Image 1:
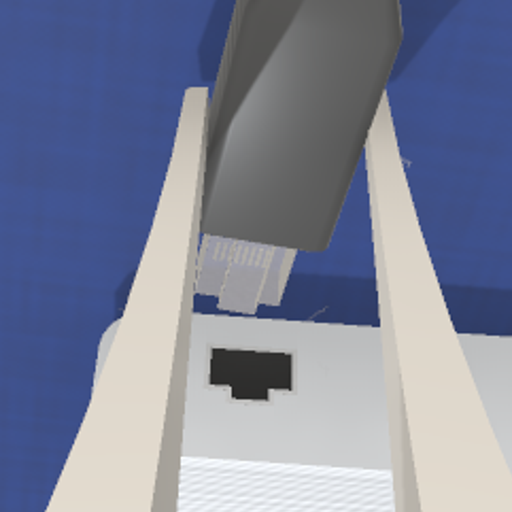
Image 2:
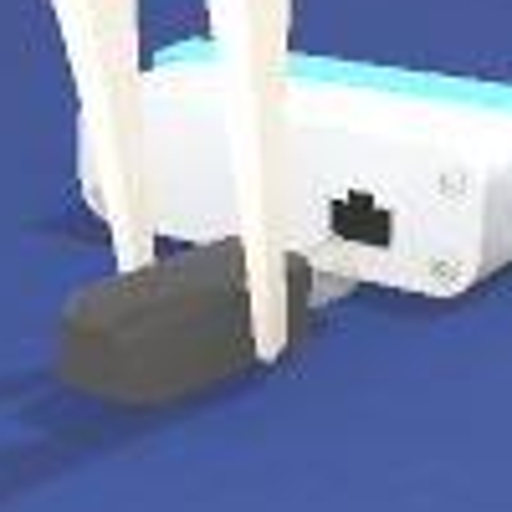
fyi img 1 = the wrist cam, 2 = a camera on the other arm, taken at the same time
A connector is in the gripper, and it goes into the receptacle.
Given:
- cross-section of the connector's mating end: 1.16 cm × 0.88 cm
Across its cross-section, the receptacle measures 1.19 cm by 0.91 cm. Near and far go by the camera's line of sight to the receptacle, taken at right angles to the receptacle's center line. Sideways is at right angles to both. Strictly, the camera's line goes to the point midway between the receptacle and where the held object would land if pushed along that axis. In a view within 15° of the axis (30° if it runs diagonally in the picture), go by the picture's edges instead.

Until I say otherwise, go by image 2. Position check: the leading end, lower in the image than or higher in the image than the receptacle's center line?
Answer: Lower
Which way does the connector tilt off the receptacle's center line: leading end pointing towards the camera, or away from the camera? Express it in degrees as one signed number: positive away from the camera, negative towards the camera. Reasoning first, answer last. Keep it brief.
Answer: Leading end at (327, 263)
50 mm back along its center line: (114, 348)
If it were straight, that would be at (147, 362)
The difference has a component of 25.0 px away from the camera
At about 5.1 px/mm, that's 25.0 / 5.1 = 4.9 mm
Its tail end leans asin(4.9 / 50) = 6° that way, so its leading end points towards the camera
Final answer: -6
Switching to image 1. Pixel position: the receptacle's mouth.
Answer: (251, 369)
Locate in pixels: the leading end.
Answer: (237, 283)
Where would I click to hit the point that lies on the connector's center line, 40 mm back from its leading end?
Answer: (304, 58)
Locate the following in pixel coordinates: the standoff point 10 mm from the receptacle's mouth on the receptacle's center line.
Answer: (257, 323)
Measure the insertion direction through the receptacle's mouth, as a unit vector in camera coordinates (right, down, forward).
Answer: [-0.10, 0.74, 0.66]
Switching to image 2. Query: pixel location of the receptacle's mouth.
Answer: (360, 223)
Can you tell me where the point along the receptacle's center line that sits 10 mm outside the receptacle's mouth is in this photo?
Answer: (329, 239)
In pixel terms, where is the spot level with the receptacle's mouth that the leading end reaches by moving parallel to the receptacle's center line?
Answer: (376, 236)
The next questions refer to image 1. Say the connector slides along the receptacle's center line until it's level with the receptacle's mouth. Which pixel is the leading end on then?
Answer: (229, 358)
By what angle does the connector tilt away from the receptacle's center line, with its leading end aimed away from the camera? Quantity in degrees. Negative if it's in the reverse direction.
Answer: 0
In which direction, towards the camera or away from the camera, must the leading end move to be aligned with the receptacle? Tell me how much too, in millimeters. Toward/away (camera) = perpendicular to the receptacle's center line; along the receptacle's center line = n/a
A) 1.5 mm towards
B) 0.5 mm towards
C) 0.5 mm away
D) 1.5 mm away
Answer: A
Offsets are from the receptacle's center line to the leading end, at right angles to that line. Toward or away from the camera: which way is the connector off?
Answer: Away from the camera
